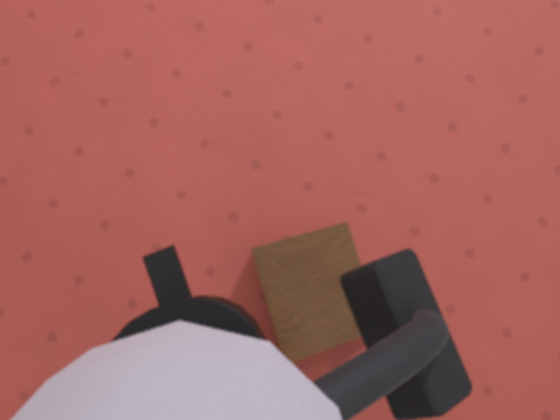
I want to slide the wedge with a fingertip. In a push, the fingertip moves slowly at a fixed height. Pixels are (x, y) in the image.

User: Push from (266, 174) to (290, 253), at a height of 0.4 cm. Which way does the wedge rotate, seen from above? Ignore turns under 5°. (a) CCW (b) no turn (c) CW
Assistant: b
